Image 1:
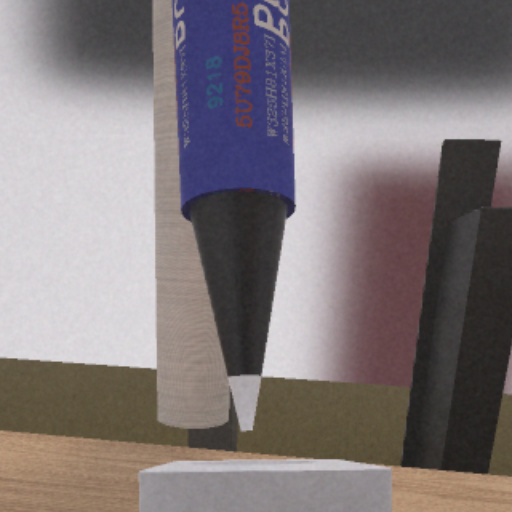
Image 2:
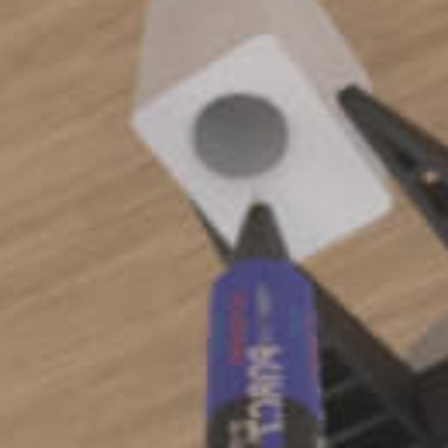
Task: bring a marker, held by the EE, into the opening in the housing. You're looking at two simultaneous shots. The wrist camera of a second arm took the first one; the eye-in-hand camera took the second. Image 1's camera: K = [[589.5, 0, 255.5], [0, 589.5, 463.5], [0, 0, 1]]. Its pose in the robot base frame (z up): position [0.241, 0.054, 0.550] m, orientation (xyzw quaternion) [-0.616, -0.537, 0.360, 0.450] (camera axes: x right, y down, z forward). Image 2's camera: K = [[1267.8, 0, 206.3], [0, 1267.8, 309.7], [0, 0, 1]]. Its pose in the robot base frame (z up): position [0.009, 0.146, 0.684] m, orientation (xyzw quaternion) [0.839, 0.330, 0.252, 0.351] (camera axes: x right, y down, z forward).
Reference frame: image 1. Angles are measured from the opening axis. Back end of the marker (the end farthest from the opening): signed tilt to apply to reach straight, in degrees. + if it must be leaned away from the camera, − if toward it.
2°

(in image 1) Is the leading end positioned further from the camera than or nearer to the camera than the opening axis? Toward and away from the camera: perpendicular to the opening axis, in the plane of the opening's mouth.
Nearer

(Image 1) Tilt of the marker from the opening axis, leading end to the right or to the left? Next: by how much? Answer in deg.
Right, 1°

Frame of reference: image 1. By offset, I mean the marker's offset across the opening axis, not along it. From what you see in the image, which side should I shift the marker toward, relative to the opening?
The right
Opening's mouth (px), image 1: (252, 462)
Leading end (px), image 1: (246, 430)
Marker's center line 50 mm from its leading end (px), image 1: (233, 87)
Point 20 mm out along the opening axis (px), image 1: (250, 340)
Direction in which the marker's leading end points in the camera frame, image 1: [0.04, 1.00, 0.07]
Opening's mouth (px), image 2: (240, 141)
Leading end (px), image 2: (259, 188)
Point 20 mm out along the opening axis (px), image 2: (240, 200)
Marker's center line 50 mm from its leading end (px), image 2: (262, 374)
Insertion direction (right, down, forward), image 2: [0.02, -0.60, 0.80]
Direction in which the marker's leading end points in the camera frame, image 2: [0.02, -0.63, 0.77]
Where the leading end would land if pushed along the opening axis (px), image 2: (258, 173)
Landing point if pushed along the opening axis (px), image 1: (247, 464)
